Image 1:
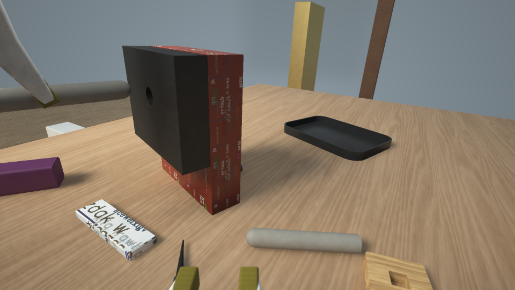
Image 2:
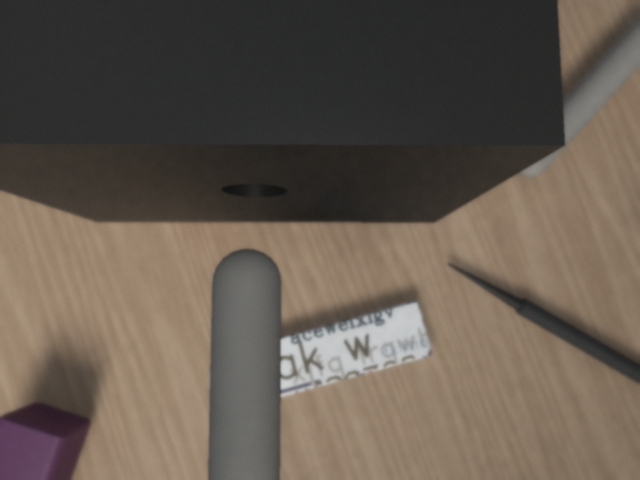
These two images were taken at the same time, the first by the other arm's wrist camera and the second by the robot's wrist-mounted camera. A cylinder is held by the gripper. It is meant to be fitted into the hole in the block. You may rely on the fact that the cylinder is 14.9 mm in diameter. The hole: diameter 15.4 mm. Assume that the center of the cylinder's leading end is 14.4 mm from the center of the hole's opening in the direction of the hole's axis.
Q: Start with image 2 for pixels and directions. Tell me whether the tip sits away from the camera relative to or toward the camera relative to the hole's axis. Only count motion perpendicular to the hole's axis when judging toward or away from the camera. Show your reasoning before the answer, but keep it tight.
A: Image 2: tip at (247, 249), hole at (254, 190)
Image 1: tip at (130, 88), hole at (149, 95)
Let g be the gap along the axis, d the offset away from image 2's camera, and s the offset to the right in image 2
s ≈ -1.4 mm
In image 2 it looks 12.7 mm out along the axis: 0.98 g + 0.2 d = 12.7
In image 1 it looks -7.0 mm across the axis (down is positive): 0.94 d + 0.34 s = -7.0
Solving: g = 14.4 mm, d = -6.9 mm
So: Toward
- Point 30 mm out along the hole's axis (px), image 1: (110, 99)
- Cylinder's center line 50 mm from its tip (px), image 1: (54, 95)
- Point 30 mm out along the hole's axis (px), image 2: (252, 320)
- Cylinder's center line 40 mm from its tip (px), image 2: (244, 439)
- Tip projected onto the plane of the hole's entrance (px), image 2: (248, 184)
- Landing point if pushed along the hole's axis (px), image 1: (148, 87)
